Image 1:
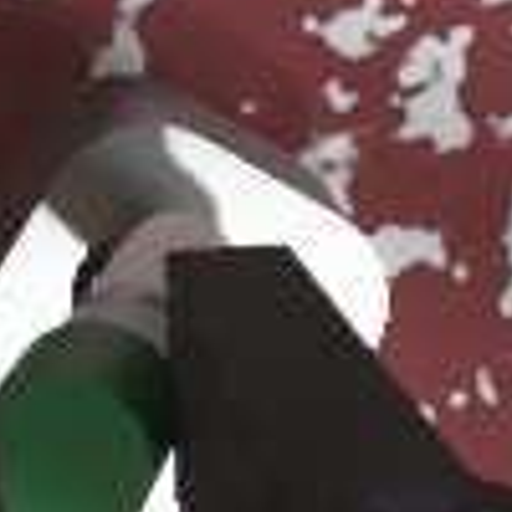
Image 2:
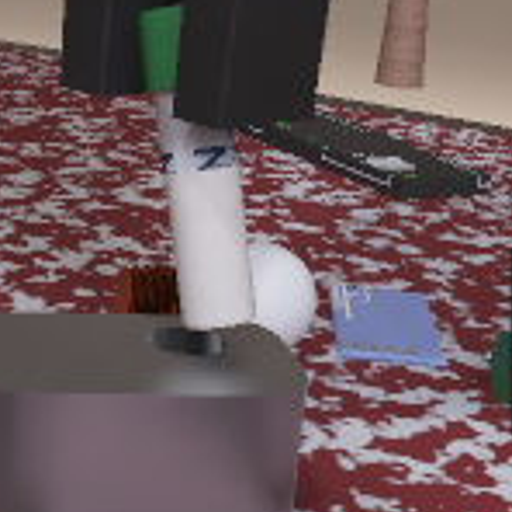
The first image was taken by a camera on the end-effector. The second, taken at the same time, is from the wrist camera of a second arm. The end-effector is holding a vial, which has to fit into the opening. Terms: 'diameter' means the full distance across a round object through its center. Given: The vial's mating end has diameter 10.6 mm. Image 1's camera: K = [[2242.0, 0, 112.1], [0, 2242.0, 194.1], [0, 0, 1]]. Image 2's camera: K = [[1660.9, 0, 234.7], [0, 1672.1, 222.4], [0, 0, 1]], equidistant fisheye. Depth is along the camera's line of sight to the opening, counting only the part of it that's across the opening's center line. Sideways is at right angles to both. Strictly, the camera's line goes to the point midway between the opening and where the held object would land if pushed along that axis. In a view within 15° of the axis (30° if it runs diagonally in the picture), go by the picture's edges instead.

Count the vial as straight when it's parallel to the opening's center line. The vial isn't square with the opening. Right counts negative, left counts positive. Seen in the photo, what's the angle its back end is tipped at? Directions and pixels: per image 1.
17°

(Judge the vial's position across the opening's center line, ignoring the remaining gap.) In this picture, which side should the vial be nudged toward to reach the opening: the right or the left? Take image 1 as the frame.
It should be nudged toward the left.

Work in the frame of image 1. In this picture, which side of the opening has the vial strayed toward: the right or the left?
It has strayed toward the right.

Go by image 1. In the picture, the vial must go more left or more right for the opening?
More left

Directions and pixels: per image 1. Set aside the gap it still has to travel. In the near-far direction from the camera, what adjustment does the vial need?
Move it farther from the camera.
